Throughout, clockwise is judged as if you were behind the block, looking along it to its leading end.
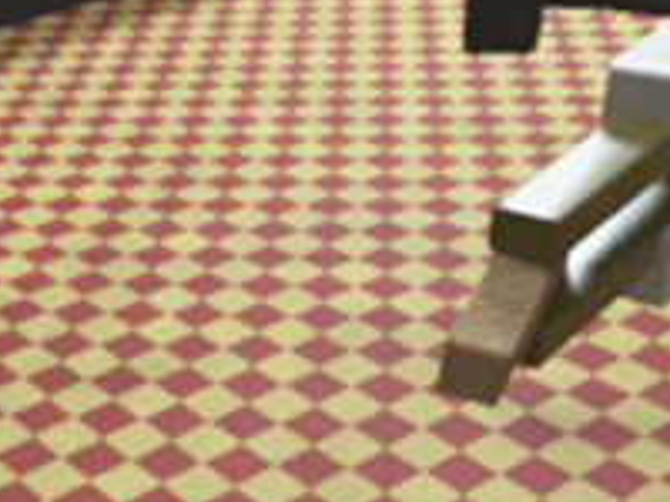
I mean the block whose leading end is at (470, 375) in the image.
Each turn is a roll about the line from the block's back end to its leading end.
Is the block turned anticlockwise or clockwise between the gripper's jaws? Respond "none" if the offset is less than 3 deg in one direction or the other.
anticlockwise
